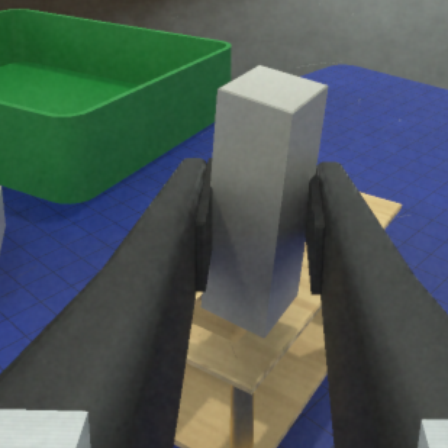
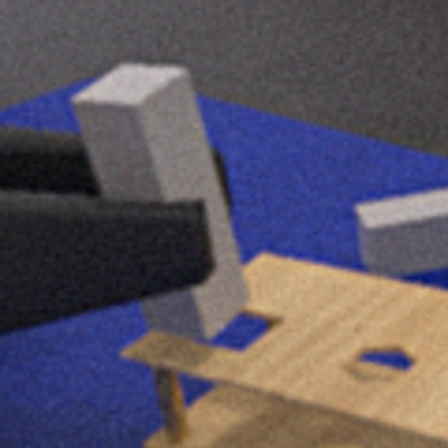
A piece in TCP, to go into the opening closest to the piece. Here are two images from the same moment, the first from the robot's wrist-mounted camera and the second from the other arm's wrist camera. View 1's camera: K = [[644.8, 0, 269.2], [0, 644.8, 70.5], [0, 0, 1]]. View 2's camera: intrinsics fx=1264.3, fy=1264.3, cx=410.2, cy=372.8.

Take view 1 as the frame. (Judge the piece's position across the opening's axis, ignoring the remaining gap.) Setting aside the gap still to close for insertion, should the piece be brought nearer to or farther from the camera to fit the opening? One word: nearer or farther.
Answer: farther
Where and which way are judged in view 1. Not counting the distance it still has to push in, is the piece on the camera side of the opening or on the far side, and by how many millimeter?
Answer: On the camera side, 5.6 mm.
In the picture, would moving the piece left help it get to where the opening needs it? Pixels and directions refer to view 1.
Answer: Yes
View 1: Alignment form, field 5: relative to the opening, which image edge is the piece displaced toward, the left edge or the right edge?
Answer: Right edge
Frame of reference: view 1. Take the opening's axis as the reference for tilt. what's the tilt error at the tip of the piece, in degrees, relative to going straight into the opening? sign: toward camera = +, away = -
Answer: -5°
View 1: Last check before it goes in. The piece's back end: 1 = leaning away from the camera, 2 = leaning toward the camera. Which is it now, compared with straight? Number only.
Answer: 2
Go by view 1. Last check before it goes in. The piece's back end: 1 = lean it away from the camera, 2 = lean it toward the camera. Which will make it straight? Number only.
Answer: 1
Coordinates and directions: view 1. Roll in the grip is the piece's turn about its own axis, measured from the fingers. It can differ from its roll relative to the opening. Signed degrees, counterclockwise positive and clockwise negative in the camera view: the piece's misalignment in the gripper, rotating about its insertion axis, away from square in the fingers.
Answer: -28°
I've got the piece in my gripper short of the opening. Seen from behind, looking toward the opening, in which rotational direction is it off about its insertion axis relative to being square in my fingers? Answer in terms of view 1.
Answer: Clockwise
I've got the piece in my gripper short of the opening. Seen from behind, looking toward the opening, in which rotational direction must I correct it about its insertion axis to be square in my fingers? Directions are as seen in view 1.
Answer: Counter-clockwise
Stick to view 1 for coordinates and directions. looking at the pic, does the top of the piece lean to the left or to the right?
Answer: right
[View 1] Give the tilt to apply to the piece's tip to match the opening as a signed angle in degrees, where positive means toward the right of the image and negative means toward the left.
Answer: +4°
